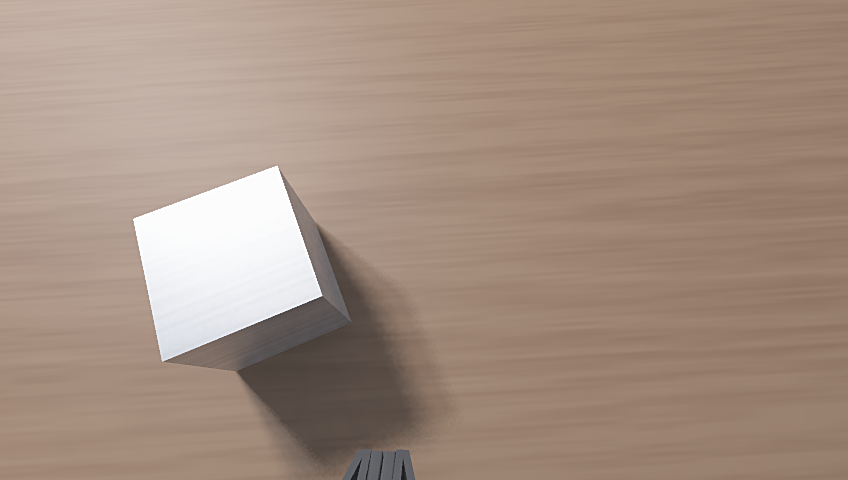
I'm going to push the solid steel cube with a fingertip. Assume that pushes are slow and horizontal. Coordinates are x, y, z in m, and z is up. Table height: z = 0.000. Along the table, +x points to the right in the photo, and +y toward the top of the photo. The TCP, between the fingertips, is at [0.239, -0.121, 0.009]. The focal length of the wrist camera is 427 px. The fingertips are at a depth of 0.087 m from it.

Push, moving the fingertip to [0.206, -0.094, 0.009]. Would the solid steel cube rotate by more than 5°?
Yes.
